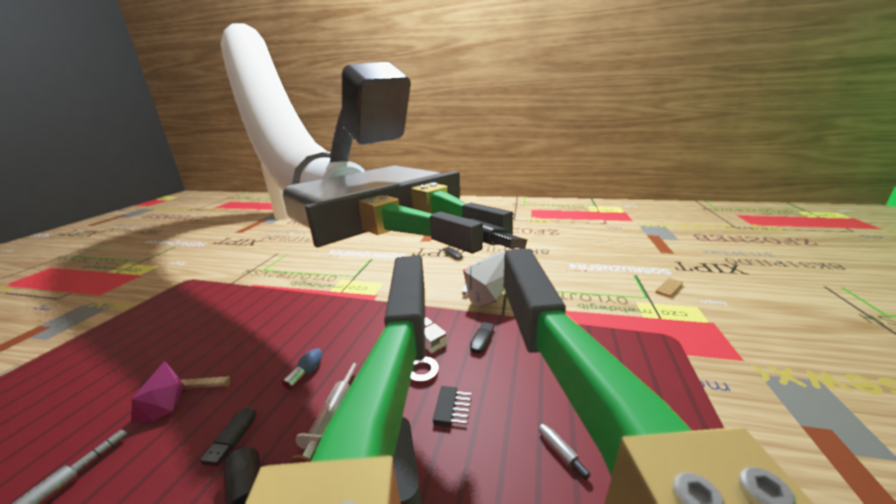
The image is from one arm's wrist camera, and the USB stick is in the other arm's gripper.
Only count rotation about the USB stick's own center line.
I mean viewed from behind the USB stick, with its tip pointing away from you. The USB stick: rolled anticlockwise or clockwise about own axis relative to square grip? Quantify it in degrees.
anticlockwise, 16°
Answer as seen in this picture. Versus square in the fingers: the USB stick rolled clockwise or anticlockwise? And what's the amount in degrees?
clockwise, 16°
